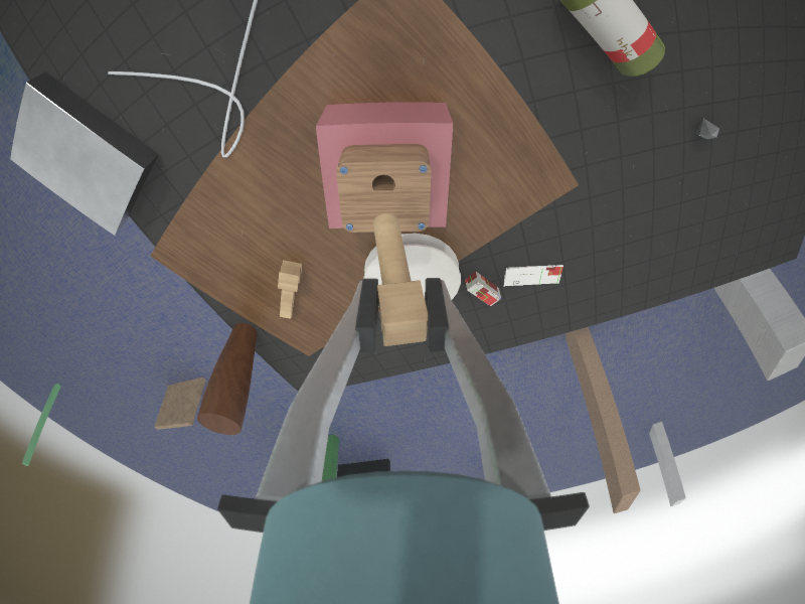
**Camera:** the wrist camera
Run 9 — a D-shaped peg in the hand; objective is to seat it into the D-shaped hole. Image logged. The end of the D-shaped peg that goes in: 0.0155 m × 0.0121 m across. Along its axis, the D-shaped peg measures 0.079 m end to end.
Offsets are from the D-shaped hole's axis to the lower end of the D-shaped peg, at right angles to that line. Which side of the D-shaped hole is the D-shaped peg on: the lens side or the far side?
the far side
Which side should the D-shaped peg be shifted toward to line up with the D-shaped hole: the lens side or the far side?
the lens side
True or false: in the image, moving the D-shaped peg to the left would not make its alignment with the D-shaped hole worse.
True
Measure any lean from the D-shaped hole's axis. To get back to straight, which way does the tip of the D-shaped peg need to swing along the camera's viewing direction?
Away from the camera
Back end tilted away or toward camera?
away
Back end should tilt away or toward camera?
toward
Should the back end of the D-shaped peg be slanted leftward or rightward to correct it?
It should be slanted leftward.
